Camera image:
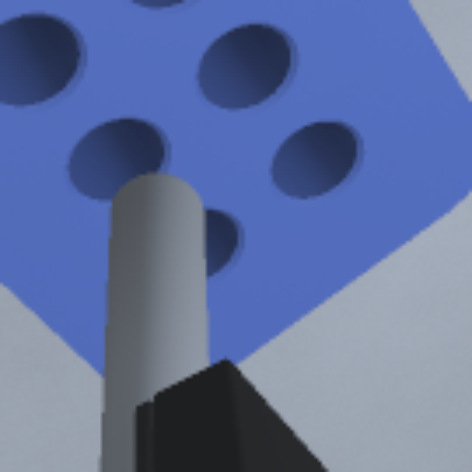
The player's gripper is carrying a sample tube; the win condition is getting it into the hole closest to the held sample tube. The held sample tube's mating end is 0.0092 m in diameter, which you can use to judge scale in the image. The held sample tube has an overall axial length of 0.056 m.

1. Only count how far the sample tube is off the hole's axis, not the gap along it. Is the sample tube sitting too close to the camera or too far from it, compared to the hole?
Too close
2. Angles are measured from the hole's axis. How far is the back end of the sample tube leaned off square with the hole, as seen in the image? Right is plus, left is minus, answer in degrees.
-17°
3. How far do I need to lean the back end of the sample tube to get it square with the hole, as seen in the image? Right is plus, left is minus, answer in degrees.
17°
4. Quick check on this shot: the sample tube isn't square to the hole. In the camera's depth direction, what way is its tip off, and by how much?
Away from the camera, 8°
